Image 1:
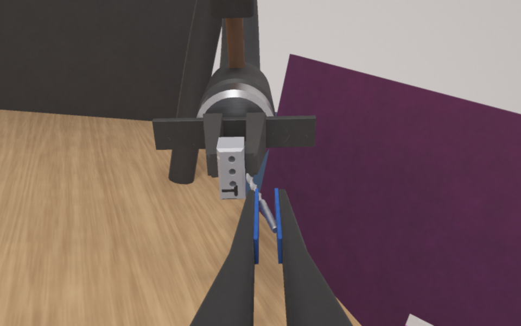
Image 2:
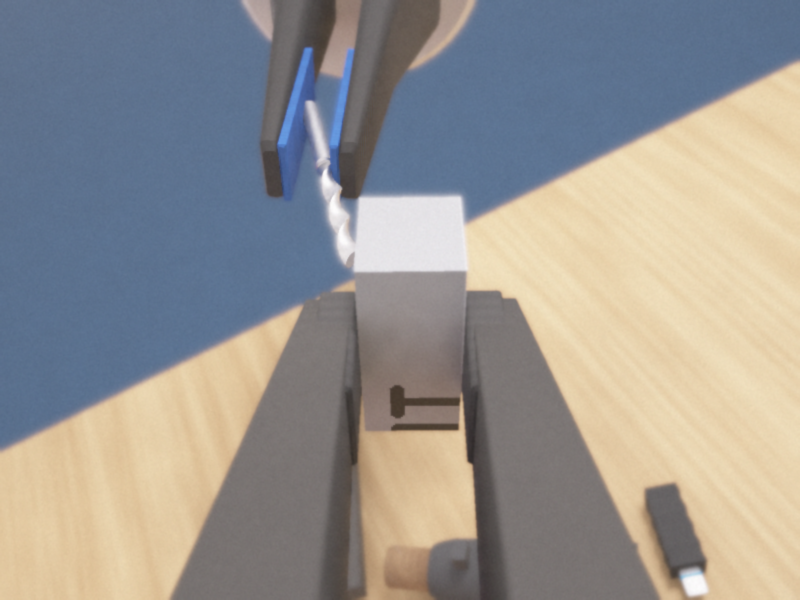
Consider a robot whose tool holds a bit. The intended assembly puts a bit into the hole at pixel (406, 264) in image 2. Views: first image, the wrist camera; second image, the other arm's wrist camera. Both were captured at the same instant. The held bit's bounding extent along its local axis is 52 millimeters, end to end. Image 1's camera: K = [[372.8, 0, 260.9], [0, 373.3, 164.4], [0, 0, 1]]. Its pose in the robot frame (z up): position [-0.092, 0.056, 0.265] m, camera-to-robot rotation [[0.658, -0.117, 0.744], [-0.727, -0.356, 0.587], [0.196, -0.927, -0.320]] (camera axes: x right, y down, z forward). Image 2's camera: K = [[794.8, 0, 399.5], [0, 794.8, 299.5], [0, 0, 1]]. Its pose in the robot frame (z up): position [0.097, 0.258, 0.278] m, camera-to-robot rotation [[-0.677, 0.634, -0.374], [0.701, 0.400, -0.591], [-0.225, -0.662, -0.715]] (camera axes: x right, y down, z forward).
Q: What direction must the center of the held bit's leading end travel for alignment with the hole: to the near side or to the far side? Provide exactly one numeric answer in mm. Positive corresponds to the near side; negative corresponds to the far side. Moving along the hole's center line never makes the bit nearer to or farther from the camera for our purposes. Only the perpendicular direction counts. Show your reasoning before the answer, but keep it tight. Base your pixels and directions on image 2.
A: Image 2: leading end at (351, 259), hole at (406, 264)
Image 1: leading end at (248, 175), hole at (232, 172)
Let g be the gap along the axis, d the offset away from image 2's camera, and s the offset to the right in image 2
s ≈ -8.5 mm
In image 2 it looks 0.8 mm out along the axis: 0.63 g - 0.78 d - 0.04 s = 0.8
In image 1 it looks 1.2 mm out along the axis: 0.44 g + 0.88 d + 0.17 s = 1.2
Solving: g = 2.7 mm, d = 1.6 mm
So: 1.6

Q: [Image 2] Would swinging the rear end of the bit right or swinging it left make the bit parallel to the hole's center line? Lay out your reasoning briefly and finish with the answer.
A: Leading end at (351, 259)
50 mm back along its center line: (309, 111)
If it were straight, that would be at (364, 107)
The difference has a component of 54.2 px left
At about 4.91 px/mm, that's 54.2 / 4.91 = 11.0 mm
Its rear end leans asin(11.0 / 50) = 13° that way, so its leading end points right
So: Right

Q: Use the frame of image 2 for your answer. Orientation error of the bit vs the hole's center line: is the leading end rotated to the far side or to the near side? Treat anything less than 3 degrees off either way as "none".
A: none

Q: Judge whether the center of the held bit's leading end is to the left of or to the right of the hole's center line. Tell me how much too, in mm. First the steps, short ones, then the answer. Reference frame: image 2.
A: Leading end at (351, 259), hole at (406, 264)
Gap along the axis ≈ 2.7 mm
Pushed straight in, it lands at (351, 270)
Its miss has a component of 55.1 px left
Scale that way ≈ 6.48 px/mm
Offset = 55.1 / 6.48 = 8.5 mm
So: Left, 8.5 mm
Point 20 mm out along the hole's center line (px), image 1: (230, 190)
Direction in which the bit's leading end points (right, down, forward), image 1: [-0.25, -0.41, 0.88]
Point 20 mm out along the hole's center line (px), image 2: (406, 191)
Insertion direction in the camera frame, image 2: [0.00, 0.66, -0.75]
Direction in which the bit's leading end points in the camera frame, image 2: [0.22, 0.64, -0.74]
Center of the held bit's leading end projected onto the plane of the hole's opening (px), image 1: (248, 173)

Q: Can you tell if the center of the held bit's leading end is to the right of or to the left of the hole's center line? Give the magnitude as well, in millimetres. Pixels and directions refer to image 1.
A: Right, 8.6 mm

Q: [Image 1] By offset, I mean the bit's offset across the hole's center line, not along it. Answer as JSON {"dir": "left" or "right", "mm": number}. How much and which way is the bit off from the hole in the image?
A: {"dir": "right", "mm": 8.6}
